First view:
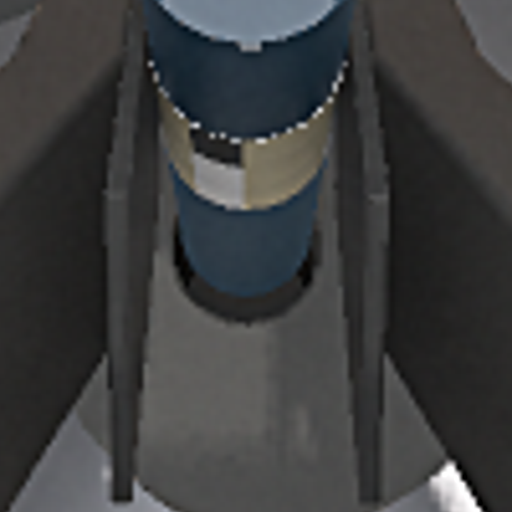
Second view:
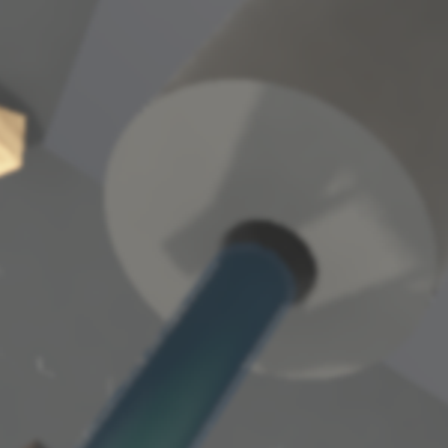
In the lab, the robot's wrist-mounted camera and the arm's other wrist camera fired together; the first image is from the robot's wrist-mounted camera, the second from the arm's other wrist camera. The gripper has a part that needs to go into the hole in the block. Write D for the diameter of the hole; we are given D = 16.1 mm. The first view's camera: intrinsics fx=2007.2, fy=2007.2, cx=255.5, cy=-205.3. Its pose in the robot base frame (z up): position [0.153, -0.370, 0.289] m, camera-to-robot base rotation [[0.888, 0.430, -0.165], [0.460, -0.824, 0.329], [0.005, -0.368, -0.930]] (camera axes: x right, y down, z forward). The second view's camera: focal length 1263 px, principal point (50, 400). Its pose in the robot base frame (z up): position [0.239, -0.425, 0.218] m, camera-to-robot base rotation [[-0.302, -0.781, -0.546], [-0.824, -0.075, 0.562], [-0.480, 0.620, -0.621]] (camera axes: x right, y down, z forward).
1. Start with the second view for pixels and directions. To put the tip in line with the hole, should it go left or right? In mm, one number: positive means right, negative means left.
0.5
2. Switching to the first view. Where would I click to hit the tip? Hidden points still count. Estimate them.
(246, 231)
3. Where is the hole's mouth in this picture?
(245, 246)
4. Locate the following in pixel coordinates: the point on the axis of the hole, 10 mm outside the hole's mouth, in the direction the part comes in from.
(245, 231)
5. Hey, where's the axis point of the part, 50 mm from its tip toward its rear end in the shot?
(247, 134)
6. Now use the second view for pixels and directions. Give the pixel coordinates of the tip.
(255, 277)
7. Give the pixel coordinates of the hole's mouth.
(267, 264)
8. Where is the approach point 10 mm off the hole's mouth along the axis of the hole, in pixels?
(243, 300)
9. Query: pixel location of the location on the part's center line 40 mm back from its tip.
(144, 438)
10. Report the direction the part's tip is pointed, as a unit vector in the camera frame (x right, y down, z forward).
[0.48, -0.62, 0.62]
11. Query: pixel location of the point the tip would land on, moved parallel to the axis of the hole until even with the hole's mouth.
(262, 267)
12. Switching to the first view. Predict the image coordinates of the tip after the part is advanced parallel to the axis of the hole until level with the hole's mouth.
(246, 236)
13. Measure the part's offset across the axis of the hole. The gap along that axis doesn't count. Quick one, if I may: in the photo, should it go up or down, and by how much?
Down, 1.2 mm
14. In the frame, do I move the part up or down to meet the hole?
down
